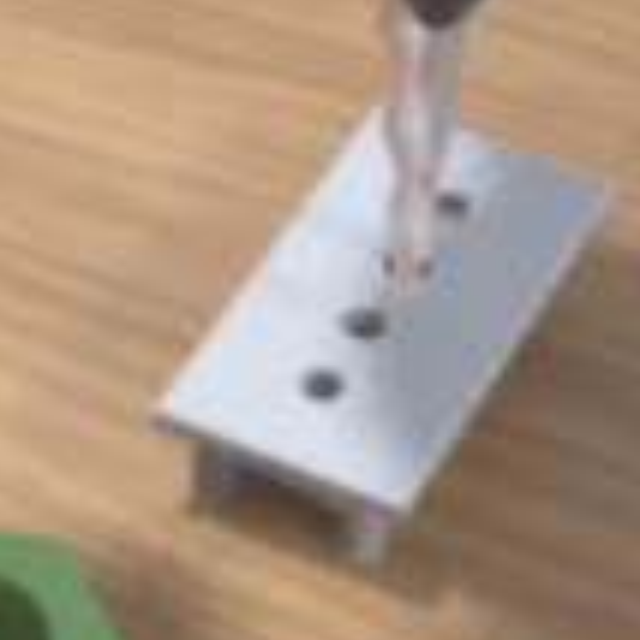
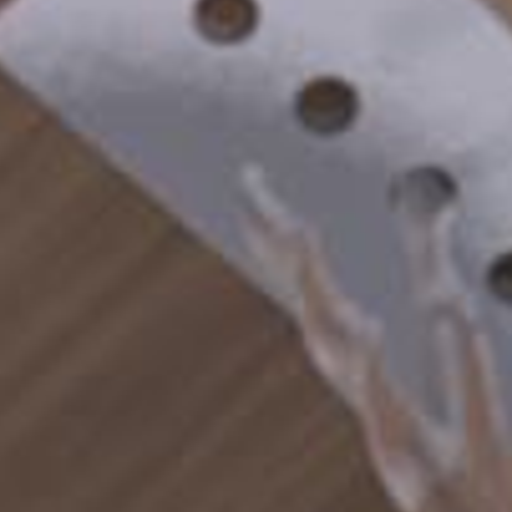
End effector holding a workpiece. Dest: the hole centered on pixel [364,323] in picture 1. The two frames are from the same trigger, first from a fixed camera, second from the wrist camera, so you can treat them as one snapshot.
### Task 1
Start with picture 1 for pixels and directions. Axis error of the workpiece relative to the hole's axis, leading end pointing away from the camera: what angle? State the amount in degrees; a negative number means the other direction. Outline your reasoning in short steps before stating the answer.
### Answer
Leading end at (405, 298)
30 mm back along its center line: (402, 51)
If it were straight, that would be at (442, 94)
The difference has a component of 49.0 px further from the camera
At about 6.33 px/mm, that's 49.0 / 6.33 = 7.7 mm
Its rear end leans asin(7.7 / 30) = 15° that way, so its leading end points nearer to the camera
Answer: -15
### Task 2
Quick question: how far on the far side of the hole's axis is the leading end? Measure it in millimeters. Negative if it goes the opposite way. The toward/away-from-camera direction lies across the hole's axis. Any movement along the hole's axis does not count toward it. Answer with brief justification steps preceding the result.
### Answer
Picture 1: leading end at (405, 298), hole at (364, 323)
Picture 2: leading end at (257, 190), hole at (326, 105)
Let g be the gap along the axis, d the offset away from picture 1's camera, and s the offset to the right in picture 1
s ≈ 3.9 mm
In picture 1 it looks 3.4 mm out along the axis: 0.71 g + 0.71 d - 0.01 s = 3.4
In picture 2 it looks -5.6 mm across the axis (right is positive): 0.84 d - 0.54 s = -5.6
Solving: g = 9.0 mm, d = -4.2 mm
Answer: -4.2
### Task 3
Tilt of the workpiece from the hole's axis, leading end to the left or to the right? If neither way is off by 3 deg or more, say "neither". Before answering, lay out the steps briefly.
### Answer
Leading end at (405, 298)
30 mm back along its center line: (402, 51)
If it were straight, that would be at (442, 94)
The difference has a component of 48.0 px to the left
At about 9.96 px/mm, that's 48.0 / 9.96 = 4.8 mm
Its rear end leans asin(4.8 / 30) = 9° that way, so its leading end points to the right
Answer: right
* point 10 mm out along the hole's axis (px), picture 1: (375, 260)
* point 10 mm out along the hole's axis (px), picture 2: (333, 178)
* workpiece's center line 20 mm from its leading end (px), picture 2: (357, 355)
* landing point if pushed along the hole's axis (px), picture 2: (256, 124)
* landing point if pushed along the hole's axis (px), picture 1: (395, 354)
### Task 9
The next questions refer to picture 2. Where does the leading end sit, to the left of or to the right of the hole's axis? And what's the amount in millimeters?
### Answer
5.5 mm left
